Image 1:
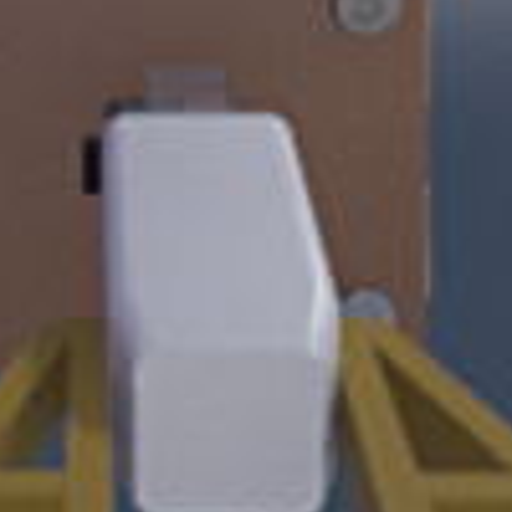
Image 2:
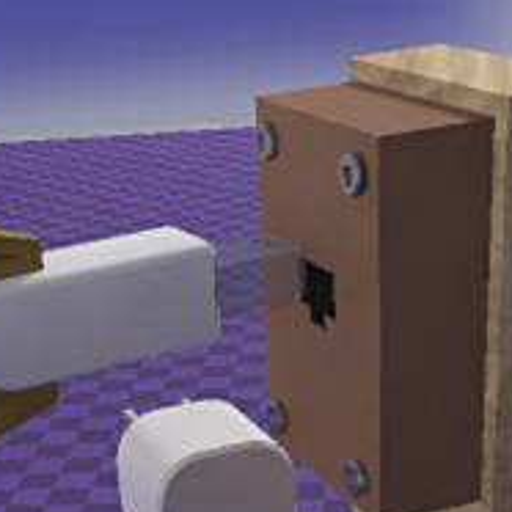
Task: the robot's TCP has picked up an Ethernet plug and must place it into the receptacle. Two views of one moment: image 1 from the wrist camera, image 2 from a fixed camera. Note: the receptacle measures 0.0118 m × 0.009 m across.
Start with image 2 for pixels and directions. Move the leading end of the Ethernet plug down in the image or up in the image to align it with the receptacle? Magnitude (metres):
Down, 0.004 m

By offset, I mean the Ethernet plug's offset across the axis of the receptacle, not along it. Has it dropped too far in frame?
No

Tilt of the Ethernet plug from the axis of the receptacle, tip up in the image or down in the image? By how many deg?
Up, 1.9 degrees

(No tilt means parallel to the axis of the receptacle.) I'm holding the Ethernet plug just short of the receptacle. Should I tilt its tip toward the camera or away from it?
Toward the camera.

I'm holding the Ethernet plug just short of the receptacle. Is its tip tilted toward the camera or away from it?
Away from the camera.

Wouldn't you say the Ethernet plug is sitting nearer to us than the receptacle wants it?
No

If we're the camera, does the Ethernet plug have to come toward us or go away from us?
toward us
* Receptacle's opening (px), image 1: (146, 164)
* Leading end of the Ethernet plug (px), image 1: (185, 129)
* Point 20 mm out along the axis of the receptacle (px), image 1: (154, 234)
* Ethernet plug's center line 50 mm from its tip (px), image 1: (226, 420)
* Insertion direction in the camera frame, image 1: [0.09, -0.17, 0.98]
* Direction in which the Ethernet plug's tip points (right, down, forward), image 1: [0.08, -0.27, 0.96]
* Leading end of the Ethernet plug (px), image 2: (285, 263)
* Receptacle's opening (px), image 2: (316, 287)
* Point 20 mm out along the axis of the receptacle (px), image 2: (189, 312)
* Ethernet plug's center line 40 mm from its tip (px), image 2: (33, 319)
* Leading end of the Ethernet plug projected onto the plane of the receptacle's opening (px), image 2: (304, 259)
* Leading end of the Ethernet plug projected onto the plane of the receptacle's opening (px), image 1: (183, 120)
